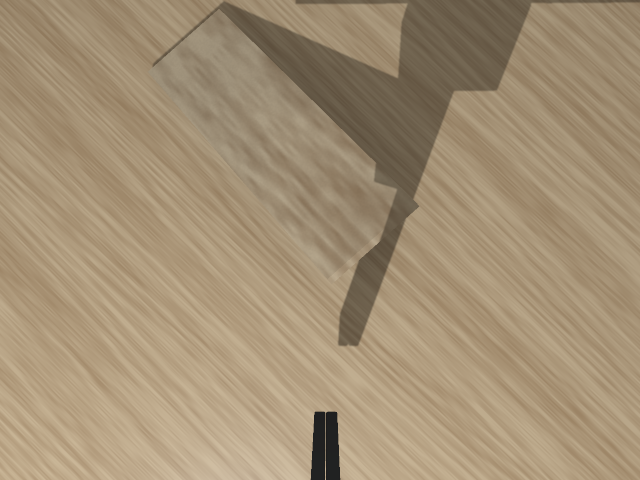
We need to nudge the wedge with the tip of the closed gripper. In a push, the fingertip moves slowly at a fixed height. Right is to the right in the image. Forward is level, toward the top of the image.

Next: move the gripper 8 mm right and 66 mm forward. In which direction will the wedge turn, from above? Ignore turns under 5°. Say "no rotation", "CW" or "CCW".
CCW
